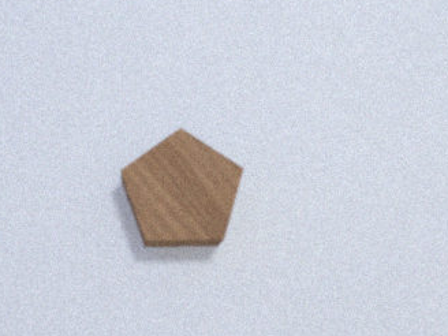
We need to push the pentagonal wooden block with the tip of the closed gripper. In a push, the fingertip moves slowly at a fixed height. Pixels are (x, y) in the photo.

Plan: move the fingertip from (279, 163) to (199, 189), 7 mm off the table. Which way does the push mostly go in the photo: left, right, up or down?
left

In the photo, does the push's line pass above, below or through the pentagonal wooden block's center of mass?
Through it

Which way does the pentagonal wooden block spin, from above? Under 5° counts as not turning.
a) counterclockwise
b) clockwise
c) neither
c
